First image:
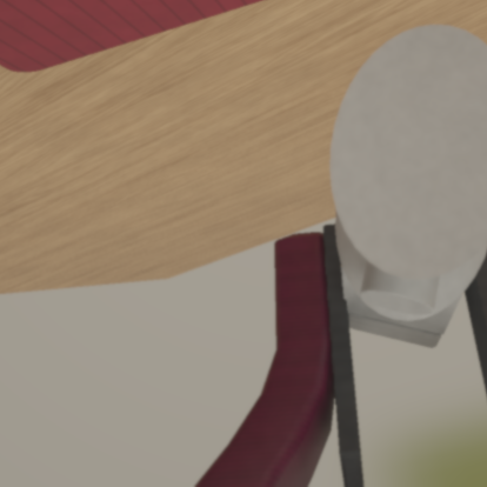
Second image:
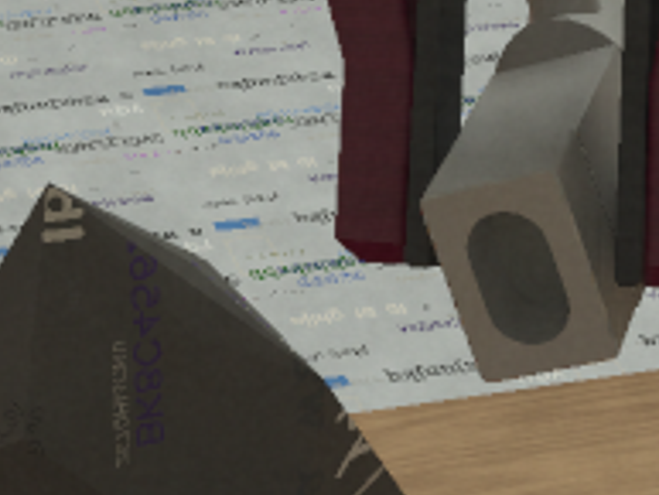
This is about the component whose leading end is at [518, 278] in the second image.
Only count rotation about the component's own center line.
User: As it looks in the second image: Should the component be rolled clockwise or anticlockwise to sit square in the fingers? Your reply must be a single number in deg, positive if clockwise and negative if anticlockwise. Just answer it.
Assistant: 18

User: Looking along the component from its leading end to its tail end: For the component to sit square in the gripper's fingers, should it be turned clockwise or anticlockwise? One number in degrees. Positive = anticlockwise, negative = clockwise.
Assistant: -18
